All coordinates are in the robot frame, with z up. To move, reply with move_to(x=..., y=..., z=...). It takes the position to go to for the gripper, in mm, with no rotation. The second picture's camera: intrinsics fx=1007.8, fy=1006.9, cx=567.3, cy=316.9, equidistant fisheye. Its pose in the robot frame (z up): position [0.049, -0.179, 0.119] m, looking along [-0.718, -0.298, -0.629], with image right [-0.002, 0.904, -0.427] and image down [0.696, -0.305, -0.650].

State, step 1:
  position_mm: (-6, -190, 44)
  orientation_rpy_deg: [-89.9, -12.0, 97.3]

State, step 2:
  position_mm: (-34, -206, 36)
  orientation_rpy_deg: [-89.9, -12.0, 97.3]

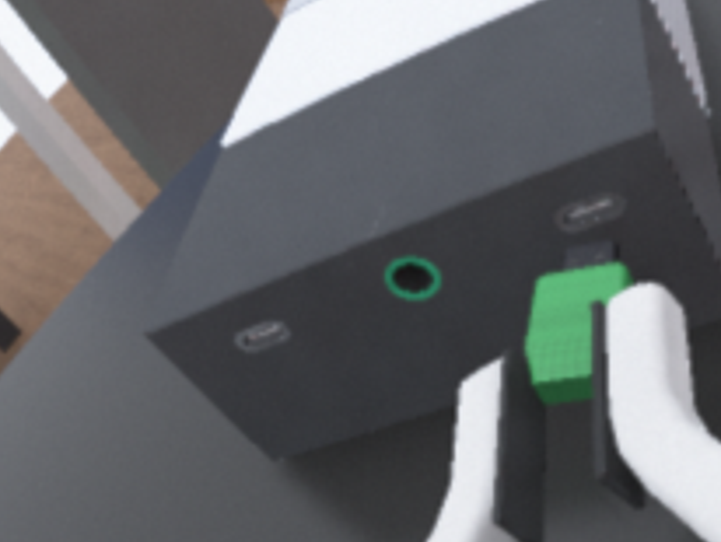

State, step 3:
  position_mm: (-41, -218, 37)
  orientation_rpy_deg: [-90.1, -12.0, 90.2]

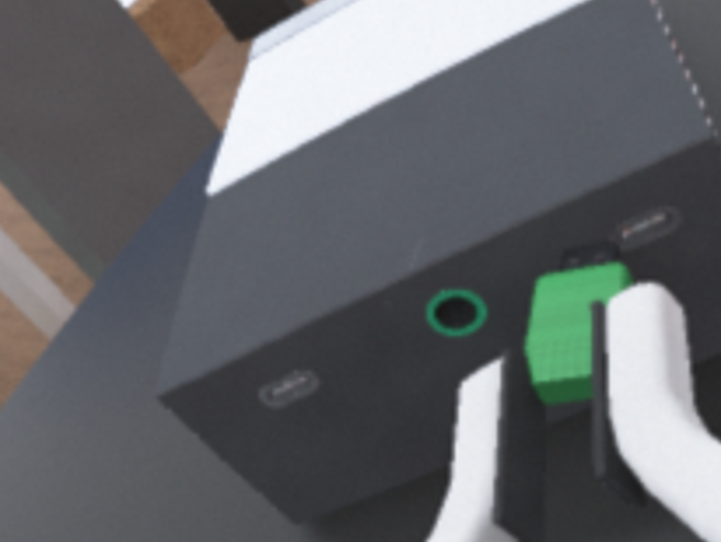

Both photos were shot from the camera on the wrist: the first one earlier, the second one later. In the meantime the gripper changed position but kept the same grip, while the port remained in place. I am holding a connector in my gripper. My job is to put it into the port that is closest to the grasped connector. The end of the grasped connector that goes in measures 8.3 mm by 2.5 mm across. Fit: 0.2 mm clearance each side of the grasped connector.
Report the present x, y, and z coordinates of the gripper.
(-41, -218, 37)
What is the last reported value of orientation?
[-90.1, -12.0, 90.2]
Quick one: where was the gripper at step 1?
(-6, -190, 44)
